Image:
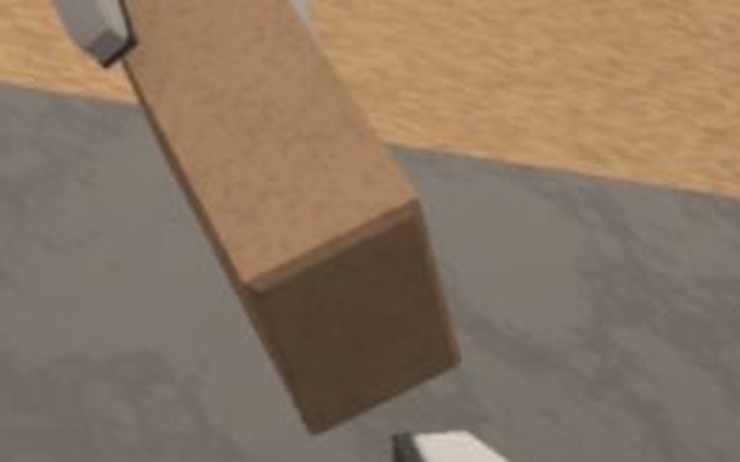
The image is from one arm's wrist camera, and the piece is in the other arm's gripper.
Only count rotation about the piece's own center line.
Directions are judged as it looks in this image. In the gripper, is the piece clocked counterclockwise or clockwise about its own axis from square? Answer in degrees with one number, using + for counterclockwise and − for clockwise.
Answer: -24
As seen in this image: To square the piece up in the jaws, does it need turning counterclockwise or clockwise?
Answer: Counterclockwise
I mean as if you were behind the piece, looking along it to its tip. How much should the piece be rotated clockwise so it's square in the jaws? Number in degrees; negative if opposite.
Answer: +24
